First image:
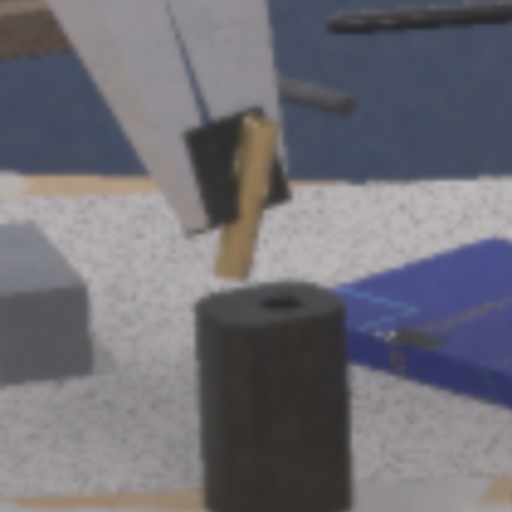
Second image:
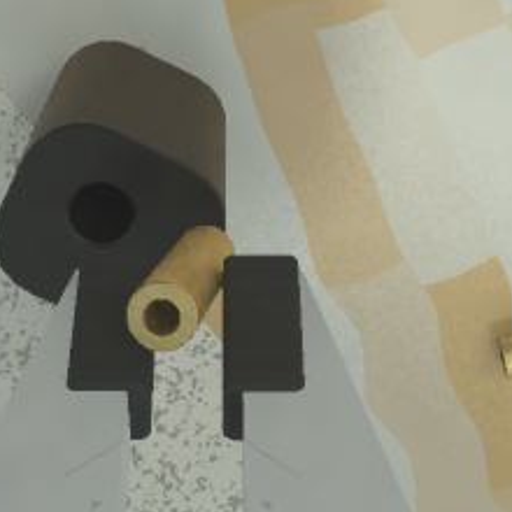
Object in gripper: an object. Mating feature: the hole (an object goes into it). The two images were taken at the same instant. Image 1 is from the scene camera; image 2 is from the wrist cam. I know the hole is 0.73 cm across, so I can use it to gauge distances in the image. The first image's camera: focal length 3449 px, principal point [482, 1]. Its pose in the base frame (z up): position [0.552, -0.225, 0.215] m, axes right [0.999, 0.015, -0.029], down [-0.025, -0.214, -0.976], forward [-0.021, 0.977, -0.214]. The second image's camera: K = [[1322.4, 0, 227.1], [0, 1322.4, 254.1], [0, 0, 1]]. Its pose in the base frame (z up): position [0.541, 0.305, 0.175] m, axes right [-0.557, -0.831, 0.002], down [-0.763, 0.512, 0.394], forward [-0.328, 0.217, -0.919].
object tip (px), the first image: [231, 274]
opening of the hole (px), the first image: [282, 302]
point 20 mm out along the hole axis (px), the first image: [277, 191]
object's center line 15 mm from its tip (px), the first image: [248, 191]
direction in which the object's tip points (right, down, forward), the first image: [-0.21, 0.95, 0.22]
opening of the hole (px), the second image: [100, 214]
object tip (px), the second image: [206, 254]
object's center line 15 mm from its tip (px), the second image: [184, 285]
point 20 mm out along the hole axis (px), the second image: [83, 289]
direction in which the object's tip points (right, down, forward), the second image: [0.12, -0.20, 0.97]
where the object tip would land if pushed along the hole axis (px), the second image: [206, 226]
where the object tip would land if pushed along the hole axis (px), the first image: [233, 319]

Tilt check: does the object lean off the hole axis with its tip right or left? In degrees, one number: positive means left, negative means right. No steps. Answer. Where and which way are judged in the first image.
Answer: 13.6

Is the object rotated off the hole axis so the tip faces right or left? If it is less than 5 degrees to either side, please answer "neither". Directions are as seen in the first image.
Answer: left

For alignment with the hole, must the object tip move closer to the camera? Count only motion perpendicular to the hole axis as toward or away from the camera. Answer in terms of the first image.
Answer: no

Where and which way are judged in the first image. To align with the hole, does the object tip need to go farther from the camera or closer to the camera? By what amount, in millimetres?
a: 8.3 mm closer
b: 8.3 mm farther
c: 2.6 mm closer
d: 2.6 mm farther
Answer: b

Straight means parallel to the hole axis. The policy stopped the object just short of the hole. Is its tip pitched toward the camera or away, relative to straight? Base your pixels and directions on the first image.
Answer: Its tip is pitched away from the camera.

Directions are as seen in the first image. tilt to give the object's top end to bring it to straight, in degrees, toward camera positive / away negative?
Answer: -1.8°

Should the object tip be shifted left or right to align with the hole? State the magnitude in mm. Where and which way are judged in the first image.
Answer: 8.6 mm right

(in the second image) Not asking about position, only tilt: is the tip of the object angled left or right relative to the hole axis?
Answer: right
